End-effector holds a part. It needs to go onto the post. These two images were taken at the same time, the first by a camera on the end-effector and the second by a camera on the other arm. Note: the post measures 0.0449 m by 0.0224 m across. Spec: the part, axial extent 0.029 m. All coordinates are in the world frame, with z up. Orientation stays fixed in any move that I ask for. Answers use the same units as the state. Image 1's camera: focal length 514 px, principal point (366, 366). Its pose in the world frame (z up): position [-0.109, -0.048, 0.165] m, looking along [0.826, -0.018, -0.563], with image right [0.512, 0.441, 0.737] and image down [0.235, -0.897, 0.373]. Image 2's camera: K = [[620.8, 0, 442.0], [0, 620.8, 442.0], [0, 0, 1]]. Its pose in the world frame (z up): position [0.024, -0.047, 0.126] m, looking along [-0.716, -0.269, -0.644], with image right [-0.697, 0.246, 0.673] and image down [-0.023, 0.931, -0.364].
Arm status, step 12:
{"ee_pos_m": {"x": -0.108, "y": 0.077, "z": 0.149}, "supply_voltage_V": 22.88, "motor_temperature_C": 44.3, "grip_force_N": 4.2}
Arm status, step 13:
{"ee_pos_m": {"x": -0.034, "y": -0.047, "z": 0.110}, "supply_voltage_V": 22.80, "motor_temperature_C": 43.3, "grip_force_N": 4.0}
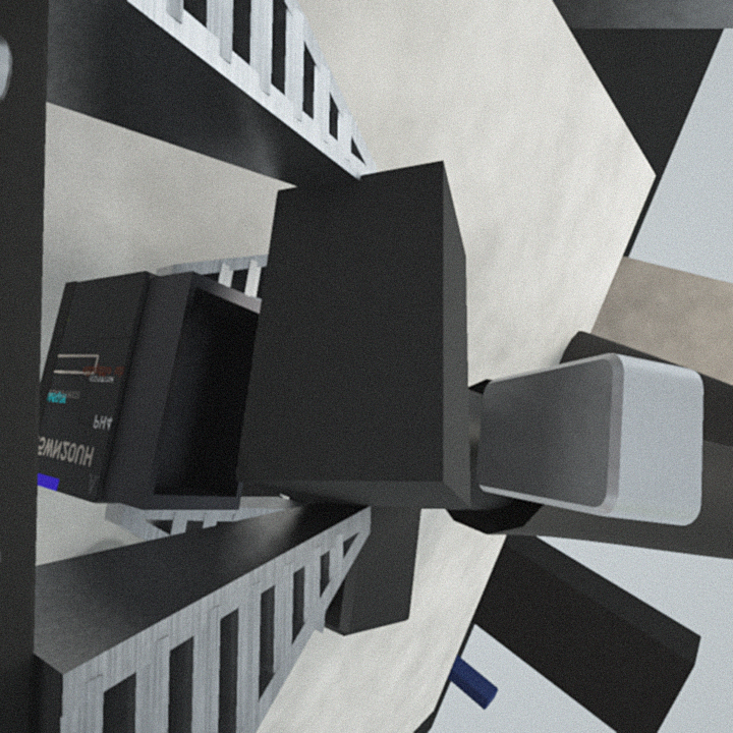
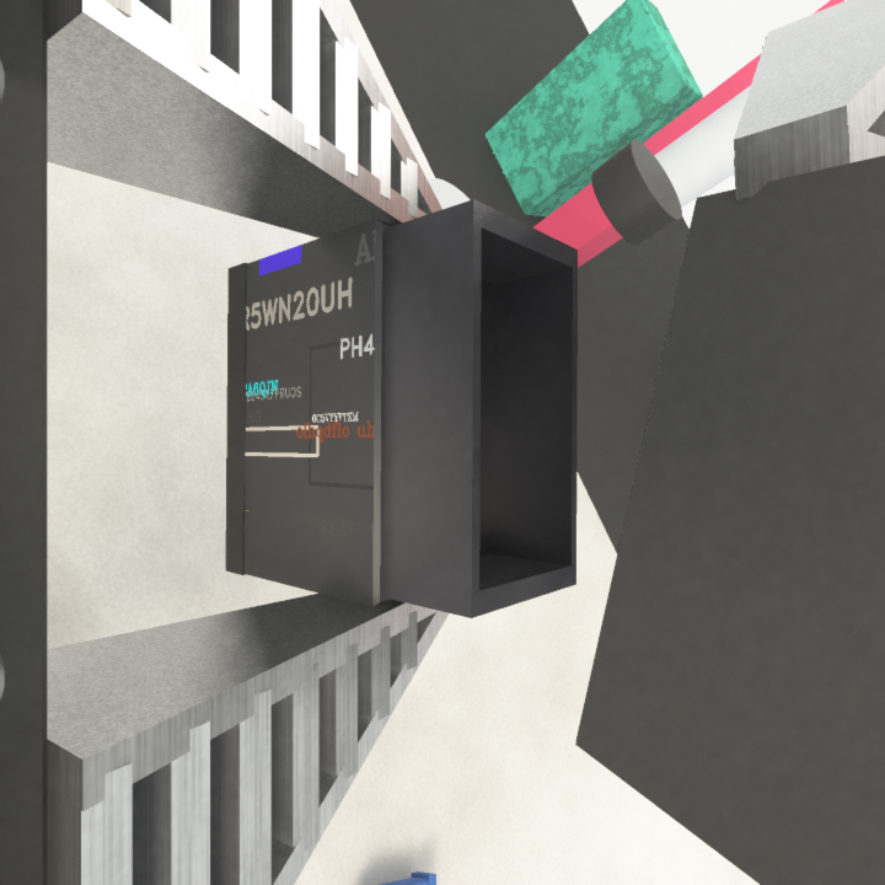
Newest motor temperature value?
43.3 C
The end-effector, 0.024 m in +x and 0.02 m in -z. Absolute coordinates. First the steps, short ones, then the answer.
Now at {"x": -0.034, "y": -0.047, "z": 0.110}
Move by {"x": 0.024, "y": 0.000, "z": -0.020}
x: -0.034 + 0.024 = -0.010
y: -0.047 + 0.000 = -0.047
z: 0.110 - 0.020 = 0.090
Answer: {"x": -0.010, "y": -0.047, "z": 0.090}
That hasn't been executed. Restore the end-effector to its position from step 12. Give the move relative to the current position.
{"x": -0.074, "y": 0.124, "z": 0.039}
